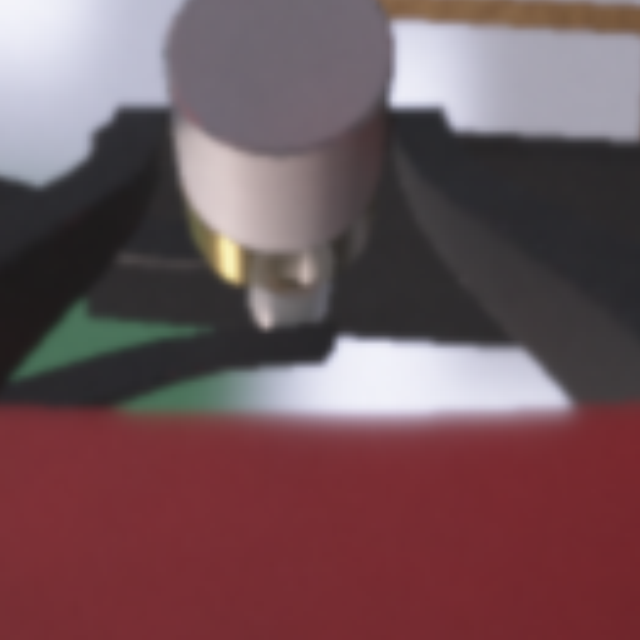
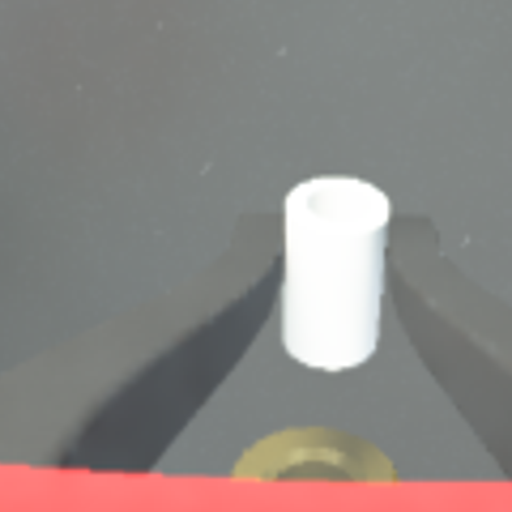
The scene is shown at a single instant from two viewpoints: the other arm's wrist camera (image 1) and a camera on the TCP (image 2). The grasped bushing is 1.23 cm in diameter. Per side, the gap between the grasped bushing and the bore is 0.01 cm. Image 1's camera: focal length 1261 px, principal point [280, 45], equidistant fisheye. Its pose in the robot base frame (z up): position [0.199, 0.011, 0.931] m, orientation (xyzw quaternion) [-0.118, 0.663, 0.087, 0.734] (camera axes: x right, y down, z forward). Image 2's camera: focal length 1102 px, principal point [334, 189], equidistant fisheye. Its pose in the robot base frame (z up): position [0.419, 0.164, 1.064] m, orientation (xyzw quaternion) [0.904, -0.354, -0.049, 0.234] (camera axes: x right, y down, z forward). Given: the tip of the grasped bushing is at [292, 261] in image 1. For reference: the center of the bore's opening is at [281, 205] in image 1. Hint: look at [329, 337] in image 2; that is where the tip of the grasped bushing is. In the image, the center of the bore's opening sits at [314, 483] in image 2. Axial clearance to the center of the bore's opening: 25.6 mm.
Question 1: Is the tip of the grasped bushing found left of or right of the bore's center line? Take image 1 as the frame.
right

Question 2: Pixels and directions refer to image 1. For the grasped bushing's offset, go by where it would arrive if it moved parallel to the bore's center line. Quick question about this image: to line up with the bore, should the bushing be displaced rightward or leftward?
It should be displaced leftward.
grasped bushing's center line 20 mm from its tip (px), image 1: [288, 300]
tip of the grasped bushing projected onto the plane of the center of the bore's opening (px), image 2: [326, 475]

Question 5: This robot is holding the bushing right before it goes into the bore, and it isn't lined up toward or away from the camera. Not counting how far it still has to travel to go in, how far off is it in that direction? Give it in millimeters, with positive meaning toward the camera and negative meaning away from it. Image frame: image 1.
-1.7 mm

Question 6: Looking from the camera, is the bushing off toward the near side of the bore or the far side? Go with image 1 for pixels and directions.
Far side

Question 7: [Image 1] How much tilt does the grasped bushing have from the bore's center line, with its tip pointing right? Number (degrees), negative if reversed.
2
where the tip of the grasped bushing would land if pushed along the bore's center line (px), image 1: [293, 193]
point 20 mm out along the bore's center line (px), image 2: [315, 378]
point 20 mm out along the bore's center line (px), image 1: [281, 258]

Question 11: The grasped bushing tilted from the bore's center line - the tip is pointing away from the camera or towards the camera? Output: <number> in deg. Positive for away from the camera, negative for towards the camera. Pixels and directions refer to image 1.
-2

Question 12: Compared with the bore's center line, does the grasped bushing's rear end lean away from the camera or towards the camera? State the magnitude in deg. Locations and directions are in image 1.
away, 2°
